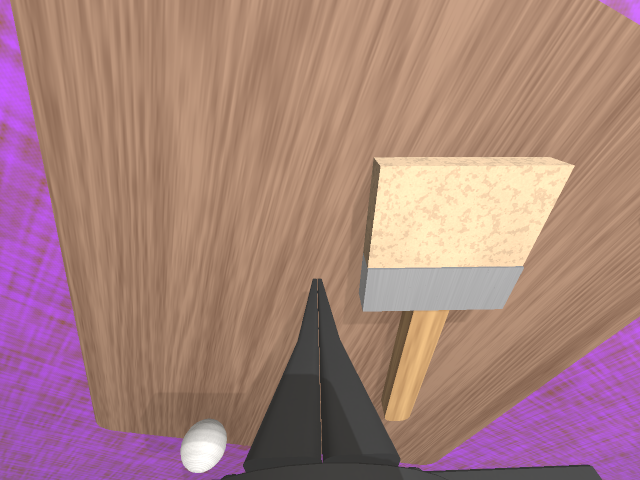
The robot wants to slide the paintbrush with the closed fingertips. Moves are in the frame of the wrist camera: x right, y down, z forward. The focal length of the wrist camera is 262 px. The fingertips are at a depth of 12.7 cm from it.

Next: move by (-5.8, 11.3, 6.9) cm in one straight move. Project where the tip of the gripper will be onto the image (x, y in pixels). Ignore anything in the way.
(239, 424)

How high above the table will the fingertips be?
0.8 cm

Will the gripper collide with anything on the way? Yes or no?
No
